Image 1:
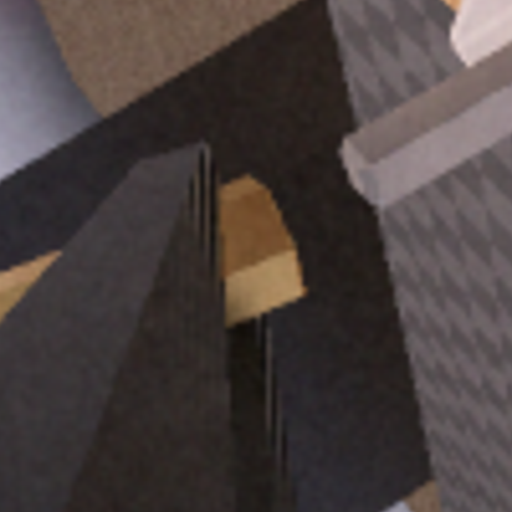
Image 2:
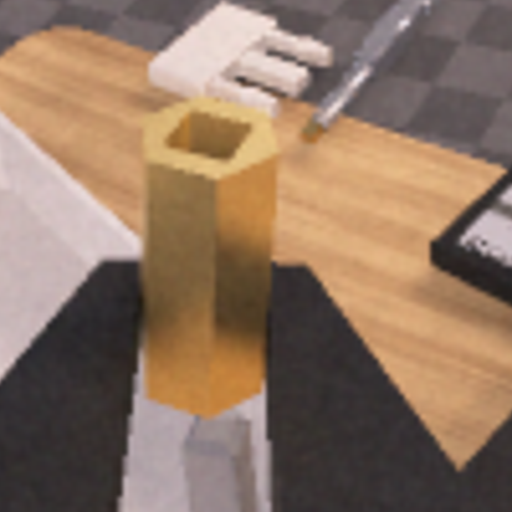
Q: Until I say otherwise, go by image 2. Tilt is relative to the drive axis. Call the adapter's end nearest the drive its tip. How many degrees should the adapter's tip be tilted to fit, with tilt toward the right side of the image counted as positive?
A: 7°
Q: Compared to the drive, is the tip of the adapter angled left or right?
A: Left.
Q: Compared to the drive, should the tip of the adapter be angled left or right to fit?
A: Right.
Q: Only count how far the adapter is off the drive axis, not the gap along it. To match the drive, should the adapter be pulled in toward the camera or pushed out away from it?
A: Pushed out
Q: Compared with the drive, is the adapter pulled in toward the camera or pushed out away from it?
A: Pulled in
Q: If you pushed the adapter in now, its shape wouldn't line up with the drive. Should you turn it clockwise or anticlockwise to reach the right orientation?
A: Turn it anticlockwise.
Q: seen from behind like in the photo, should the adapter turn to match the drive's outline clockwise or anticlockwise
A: anticlockwise
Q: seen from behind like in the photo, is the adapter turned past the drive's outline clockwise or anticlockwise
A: clockwise
